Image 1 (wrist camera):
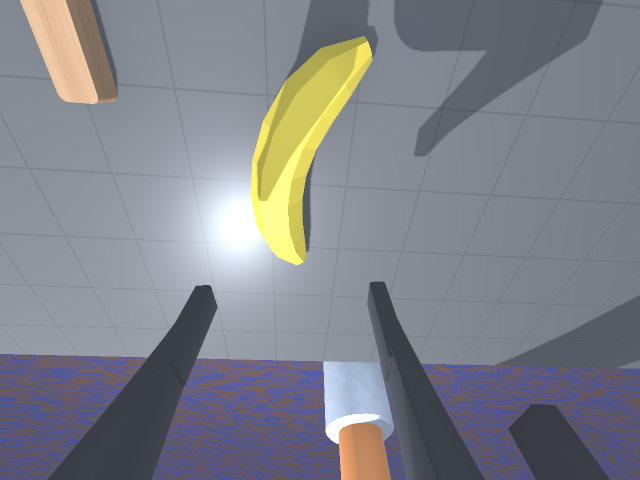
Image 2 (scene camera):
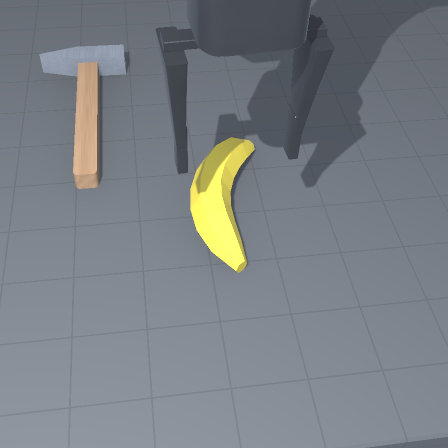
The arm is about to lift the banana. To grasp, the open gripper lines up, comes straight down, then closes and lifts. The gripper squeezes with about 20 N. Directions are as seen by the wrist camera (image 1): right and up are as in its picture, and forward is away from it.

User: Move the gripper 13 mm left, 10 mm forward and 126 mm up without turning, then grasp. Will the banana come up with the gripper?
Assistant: No
